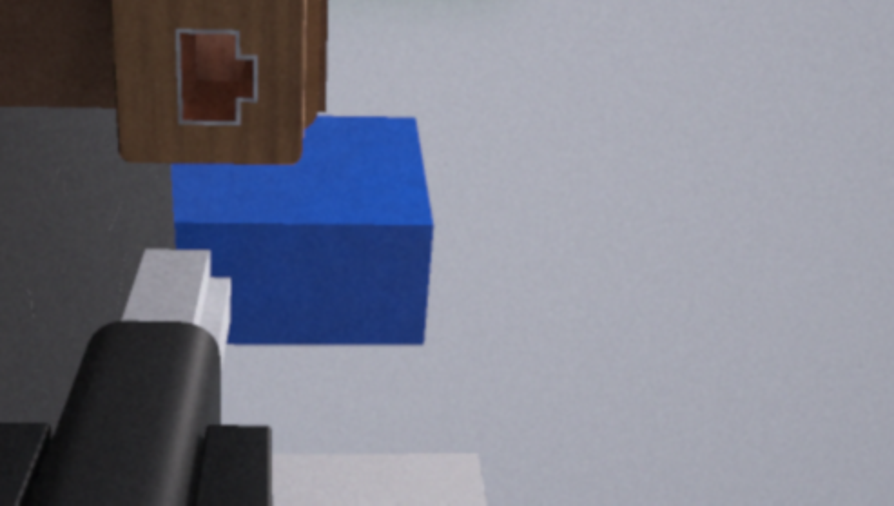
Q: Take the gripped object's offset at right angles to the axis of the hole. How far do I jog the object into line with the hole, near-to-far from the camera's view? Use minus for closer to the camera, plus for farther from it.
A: -14 mm
